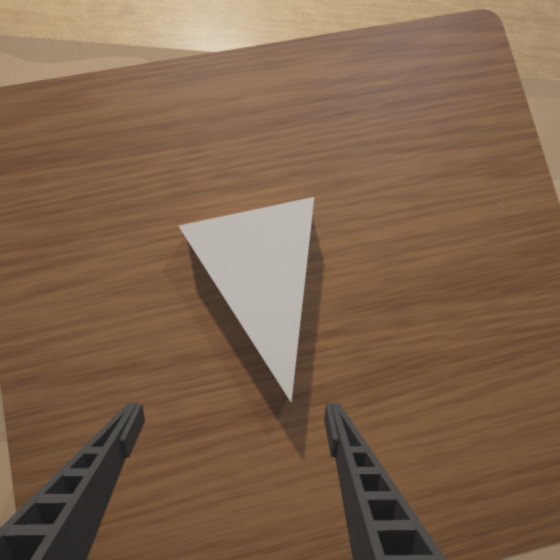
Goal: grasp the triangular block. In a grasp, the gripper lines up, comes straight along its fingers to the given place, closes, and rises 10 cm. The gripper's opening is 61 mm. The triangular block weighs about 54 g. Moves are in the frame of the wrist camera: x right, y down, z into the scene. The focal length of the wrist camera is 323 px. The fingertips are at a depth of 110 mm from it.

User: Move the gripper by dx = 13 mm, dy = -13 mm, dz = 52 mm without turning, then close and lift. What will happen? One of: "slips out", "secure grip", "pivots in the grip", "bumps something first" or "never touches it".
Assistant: slips out
